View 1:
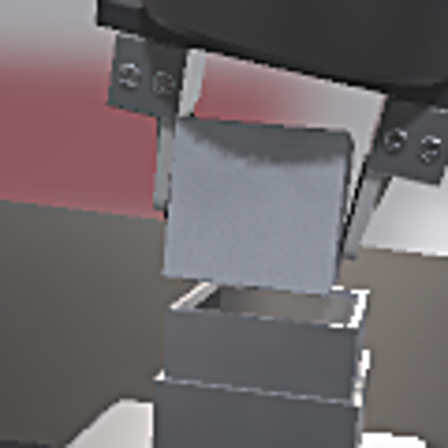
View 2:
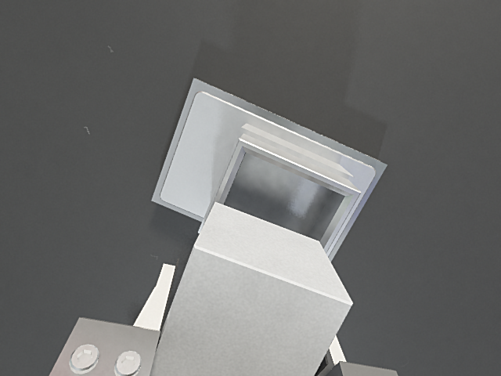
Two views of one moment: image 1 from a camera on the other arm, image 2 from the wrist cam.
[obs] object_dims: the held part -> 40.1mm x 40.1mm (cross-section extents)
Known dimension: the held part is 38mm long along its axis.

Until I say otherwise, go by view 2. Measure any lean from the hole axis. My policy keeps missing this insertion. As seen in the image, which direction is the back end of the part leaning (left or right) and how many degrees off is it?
Right, 3 degrees
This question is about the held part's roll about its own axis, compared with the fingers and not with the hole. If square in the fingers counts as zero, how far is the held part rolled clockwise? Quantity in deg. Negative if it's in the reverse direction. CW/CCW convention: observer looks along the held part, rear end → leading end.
4
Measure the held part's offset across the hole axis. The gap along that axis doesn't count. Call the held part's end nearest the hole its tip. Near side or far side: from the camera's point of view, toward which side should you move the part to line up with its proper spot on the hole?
Near side
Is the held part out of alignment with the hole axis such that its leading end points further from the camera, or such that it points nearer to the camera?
Further
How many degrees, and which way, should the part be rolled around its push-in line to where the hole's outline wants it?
2° clockwise.
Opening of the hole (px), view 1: (276, 298)
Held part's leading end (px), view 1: (257, 278)
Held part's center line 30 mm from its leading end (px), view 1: (269, 160)
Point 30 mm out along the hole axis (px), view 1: (283, 190)
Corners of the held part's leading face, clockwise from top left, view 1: (164, 277), (199, 263), (337, 279), (328, 297)
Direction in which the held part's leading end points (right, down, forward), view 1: [-0.10, 0.99, 0.14]
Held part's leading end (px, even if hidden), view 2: (247, 268)
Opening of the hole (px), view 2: (273, 222)
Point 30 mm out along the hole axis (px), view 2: (274, 263)
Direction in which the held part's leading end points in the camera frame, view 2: [0.01, -0.22, 0.98]
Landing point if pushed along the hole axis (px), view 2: (249, 257)
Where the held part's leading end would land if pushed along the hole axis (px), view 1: (255, 310)
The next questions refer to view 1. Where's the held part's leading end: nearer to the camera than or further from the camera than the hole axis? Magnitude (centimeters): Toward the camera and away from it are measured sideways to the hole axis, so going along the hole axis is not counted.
Nearer, 1.70 cm
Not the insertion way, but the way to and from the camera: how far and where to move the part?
17.0 mm farther from the camera
